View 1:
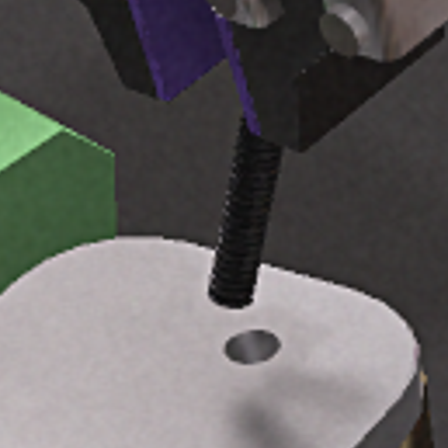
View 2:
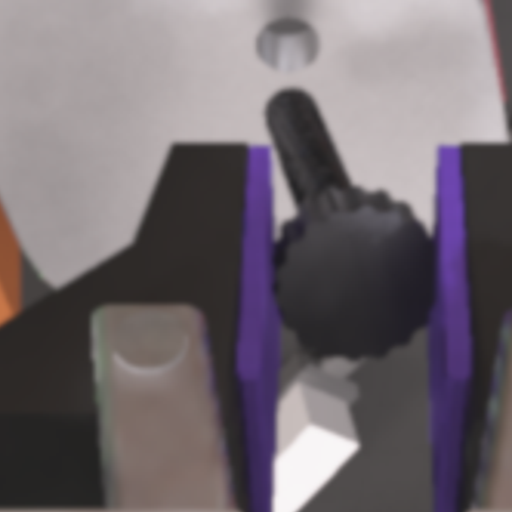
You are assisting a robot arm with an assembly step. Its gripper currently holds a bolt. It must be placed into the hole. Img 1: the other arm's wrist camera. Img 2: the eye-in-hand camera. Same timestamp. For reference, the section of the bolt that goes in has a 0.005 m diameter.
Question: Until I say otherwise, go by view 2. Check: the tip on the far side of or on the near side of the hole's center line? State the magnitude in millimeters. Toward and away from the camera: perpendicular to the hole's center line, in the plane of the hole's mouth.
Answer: Far side, 2.0 mm
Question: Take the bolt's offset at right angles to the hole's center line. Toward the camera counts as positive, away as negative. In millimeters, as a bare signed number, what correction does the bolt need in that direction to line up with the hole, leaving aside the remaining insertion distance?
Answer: 2.0
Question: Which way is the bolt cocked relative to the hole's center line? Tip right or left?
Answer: Left
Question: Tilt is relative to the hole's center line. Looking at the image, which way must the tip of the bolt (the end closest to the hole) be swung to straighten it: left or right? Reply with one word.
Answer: right
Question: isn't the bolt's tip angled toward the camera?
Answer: no
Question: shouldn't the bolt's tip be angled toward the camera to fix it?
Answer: yes
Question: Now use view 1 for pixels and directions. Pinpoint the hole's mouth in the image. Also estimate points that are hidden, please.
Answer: x=252, y=346
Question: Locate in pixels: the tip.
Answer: x=229, y=298
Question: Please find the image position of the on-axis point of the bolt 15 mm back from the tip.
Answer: x=255, y=169
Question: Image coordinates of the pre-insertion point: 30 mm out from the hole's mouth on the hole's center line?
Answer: x=214, y=105
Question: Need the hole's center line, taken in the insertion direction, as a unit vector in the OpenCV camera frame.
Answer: [0.16, 0.86, 0.49]
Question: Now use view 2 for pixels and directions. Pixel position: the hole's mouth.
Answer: x=288, y=45
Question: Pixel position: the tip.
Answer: x=290, y=112
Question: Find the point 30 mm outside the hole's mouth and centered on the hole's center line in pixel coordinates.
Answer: x=295, y=266
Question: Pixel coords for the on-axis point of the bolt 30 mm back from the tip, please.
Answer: x=345, y=249
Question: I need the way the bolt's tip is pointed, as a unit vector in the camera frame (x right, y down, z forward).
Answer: [-0.17, -0.41, 0.89]
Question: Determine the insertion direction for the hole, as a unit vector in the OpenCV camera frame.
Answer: [-0.05, -0.67, 0.74]
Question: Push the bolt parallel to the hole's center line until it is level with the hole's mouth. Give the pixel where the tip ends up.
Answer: x=288, y=62
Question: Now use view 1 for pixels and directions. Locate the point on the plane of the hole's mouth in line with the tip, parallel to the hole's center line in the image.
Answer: x=239, y=356
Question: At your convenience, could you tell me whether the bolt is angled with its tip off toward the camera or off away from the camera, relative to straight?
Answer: Toward
